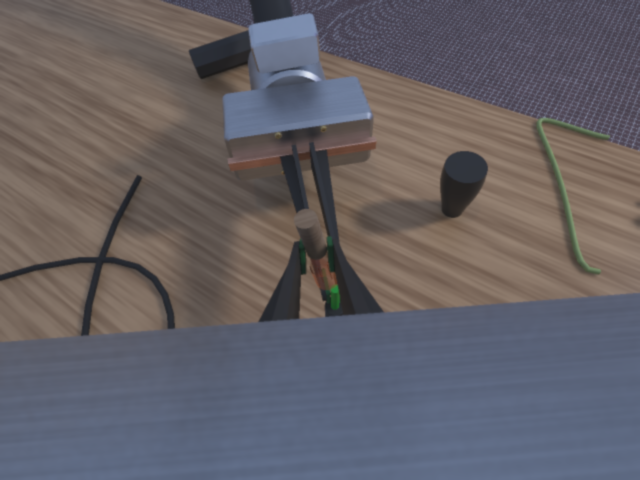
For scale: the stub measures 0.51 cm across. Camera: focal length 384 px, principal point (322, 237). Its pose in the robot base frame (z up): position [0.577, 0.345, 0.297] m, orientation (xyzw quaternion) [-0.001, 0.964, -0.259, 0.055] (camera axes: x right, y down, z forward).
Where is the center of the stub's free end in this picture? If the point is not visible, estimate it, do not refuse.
(335, 288)

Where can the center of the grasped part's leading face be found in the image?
(327, 279)

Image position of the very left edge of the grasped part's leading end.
(315, 280)

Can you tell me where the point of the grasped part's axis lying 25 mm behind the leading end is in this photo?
(319, 257)

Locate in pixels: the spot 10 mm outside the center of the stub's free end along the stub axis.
(335, 281)

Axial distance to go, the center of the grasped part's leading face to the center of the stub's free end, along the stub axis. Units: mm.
13.1 mm

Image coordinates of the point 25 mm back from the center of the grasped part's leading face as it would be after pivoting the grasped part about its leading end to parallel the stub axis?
(326, 256)

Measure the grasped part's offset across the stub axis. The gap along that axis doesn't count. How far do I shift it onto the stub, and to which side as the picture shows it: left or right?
4.3 mm to the right

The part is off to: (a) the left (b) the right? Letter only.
a

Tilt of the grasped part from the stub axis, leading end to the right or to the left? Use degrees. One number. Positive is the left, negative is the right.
-8

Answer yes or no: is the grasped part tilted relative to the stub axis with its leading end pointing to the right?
Yes

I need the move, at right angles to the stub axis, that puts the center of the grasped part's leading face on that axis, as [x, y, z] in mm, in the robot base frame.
[-4.2, -0.5, -0.4]

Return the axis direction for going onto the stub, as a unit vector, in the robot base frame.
[0.08, 0.03, -1.00]

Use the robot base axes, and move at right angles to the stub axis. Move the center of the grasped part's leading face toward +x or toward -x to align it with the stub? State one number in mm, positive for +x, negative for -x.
-4.2

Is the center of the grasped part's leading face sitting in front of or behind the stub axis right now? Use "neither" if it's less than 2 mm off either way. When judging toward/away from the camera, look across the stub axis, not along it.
neither

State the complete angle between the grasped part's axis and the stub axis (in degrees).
8°
